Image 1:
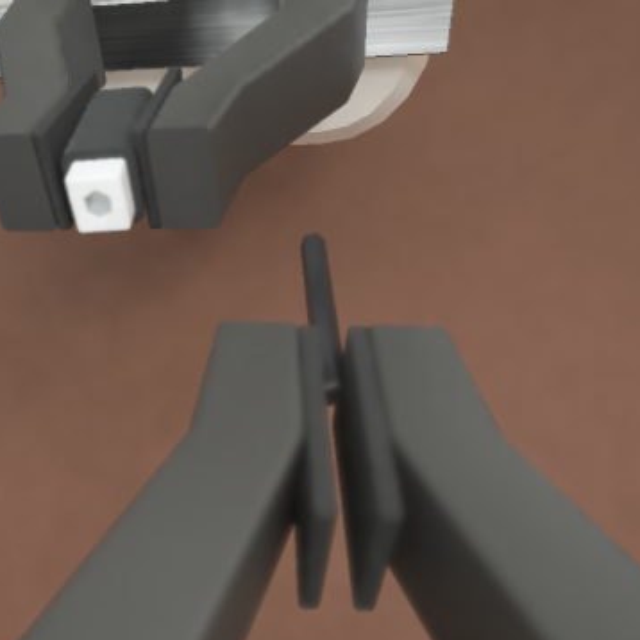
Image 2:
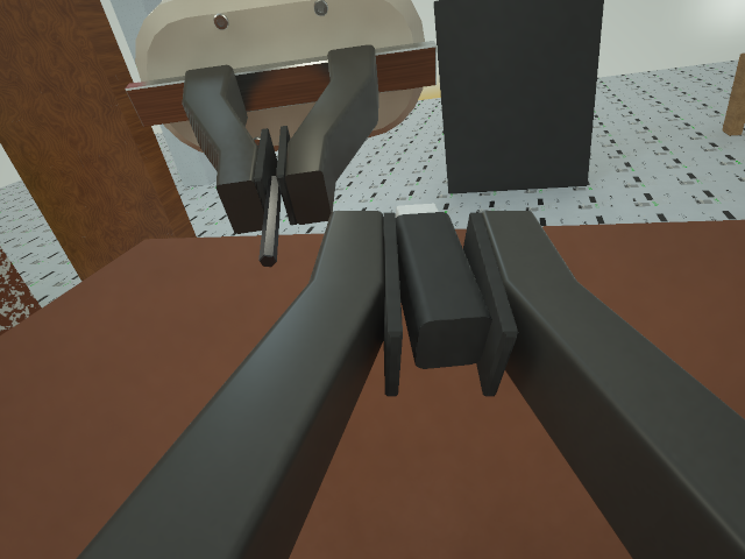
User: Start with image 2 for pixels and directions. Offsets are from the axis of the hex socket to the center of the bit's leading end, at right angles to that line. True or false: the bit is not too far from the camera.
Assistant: False
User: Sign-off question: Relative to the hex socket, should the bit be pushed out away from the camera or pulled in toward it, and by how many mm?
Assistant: In toward the camera, 7 mm
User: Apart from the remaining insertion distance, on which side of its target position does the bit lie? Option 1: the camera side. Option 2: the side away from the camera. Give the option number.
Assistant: 2
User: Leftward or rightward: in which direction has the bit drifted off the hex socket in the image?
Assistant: Leftward
